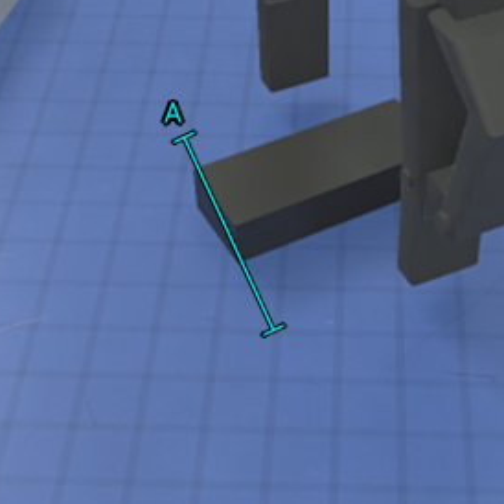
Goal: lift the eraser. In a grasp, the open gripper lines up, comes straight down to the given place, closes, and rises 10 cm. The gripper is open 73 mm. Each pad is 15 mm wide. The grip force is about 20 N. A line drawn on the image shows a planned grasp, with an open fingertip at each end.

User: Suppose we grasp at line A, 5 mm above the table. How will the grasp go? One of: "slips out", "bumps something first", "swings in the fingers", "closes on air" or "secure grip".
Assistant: secure grip
